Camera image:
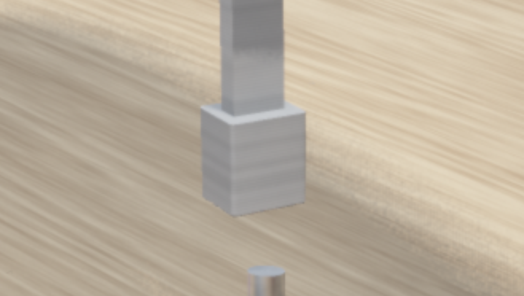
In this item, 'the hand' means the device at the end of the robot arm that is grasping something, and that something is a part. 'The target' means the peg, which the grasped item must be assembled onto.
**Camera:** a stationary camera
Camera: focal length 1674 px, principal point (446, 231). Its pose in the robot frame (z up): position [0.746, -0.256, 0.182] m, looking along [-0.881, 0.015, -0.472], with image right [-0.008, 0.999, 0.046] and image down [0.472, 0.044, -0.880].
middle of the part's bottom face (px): (253, 200)
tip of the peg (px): (266, 270)
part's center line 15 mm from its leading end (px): (252, 93)
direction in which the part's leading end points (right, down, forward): [-0.03, 0.93, 0.37]
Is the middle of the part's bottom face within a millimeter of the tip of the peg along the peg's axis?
no
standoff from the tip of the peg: 10.4 mm
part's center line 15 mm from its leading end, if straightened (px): (253, 98)
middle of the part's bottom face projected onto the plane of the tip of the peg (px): (254, 267)
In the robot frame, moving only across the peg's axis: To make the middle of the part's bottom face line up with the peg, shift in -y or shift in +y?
+y
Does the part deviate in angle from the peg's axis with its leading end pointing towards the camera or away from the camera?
towards
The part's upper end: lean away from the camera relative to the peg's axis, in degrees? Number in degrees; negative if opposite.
7
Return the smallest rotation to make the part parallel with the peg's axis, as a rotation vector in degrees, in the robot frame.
[-1, 7, 0]
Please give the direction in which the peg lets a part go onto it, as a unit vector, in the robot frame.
[0.00, 0.00, -1.00]
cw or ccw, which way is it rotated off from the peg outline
ccw
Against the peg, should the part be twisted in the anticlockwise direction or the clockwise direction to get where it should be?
clockwise
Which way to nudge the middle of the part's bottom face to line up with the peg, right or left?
right
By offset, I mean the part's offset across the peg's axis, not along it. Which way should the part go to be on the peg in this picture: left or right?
right
